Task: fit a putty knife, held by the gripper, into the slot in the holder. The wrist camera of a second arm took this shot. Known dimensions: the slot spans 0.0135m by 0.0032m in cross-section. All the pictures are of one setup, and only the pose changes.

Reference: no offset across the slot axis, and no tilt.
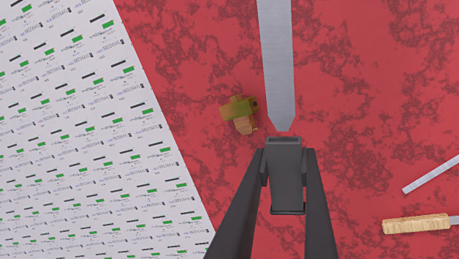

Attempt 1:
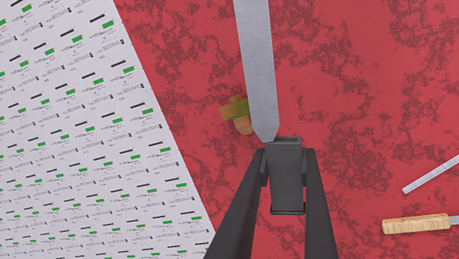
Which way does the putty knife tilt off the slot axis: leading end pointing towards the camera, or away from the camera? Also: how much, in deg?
1 degree towards
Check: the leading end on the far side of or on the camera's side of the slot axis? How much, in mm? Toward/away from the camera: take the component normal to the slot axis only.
1.8 mm to the camera's side
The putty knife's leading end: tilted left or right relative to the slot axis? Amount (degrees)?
1 degree right
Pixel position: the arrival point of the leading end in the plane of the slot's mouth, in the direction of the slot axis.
(268, 142)
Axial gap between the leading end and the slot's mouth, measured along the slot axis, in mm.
0.7 mm

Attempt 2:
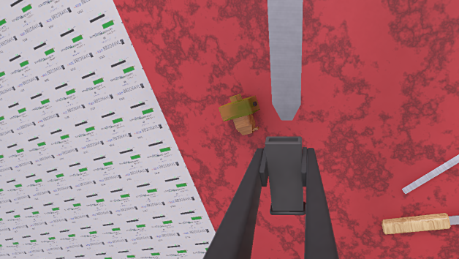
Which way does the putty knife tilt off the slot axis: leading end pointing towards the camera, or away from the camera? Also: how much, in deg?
3 degrees away
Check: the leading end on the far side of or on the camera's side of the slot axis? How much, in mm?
2.1 mm to the camera's side
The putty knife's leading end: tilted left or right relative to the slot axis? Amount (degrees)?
2 degrees left
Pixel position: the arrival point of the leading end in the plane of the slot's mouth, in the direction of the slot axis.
(288, 141)
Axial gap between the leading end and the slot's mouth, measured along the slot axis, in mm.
11.2 mm

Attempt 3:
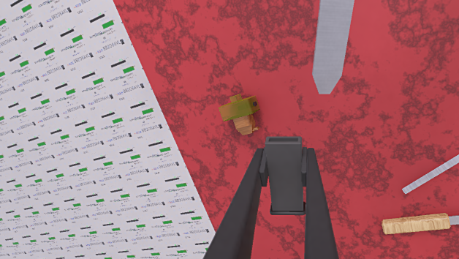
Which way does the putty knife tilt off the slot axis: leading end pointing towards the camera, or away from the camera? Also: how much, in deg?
2 degrees away
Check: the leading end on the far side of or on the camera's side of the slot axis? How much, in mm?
1.2 mm to the camera's side
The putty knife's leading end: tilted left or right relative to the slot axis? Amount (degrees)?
6 degrees left
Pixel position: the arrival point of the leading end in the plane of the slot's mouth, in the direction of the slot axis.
(323, 140)
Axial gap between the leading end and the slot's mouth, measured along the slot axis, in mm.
22.7 mm
